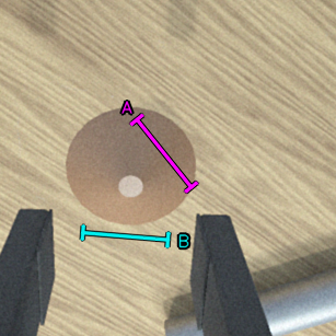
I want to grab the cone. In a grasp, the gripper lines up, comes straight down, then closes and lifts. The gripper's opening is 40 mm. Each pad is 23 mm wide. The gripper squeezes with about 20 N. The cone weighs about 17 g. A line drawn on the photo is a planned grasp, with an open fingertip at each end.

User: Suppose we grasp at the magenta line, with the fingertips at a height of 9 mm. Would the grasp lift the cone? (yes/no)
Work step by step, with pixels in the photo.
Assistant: Open fingertips: [137, 119] and [191, 187]
Way in: clear.
The fingers overlap it by 7 mm from their tips.
They meet a corner or a slope.
That's too steep for friction to hold.
Answer: no
